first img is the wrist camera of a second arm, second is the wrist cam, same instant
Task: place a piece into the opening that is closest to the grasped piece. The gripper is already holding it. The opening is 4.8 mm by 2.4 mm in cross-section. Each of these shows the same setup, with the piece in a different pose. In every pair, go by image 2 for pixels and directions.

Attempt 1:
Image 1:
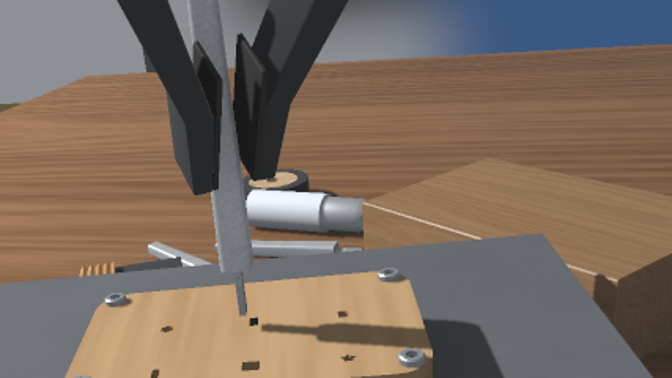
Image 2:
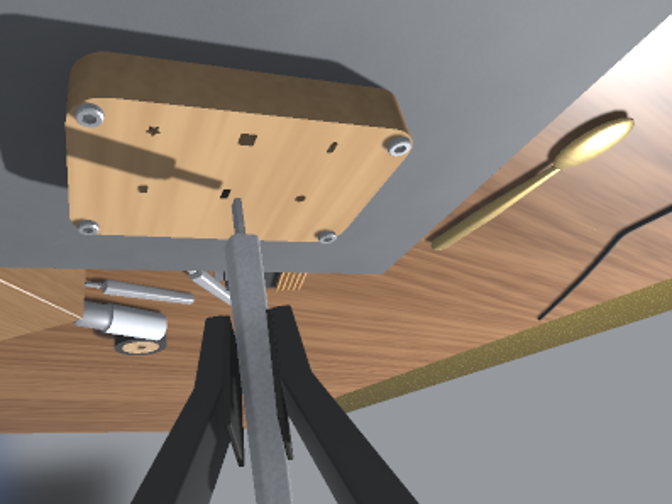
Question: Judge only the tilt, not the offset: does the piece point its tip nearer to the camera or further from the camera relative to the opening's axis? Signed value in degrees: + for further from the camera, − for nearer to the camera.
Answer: 0
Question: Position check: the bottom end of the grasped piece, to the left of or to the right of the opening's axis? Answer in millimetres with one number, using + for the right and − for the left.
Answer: 2.9
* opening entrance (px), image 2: (225, 194)
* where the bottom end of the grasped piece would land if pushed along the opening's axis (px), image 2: (234, 190)

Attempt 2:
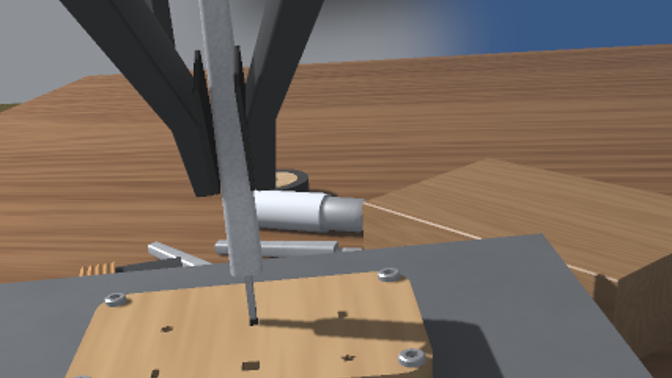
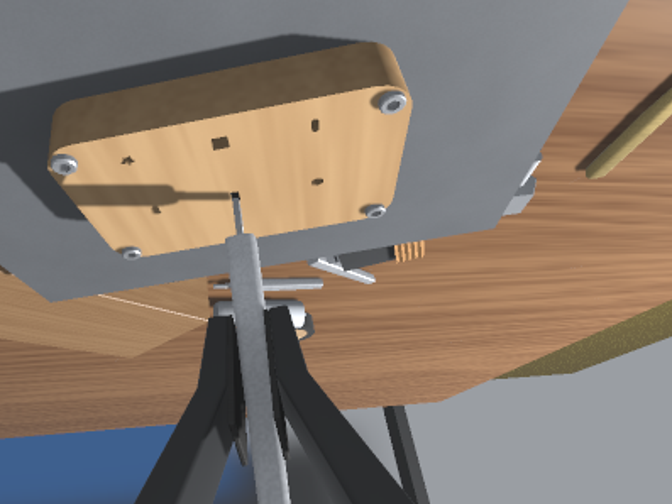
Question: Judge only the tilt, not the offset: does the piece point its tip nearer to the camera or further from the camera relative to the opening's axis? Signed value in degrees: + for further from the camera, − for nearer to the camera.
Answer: 0
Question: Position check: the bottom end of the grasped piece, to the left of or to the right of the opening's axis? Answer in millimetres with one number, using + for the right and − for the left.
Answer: 0.0
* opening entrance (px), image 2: (235, 196)
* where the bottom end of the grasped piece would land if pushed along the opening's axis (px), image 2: (235, 196)
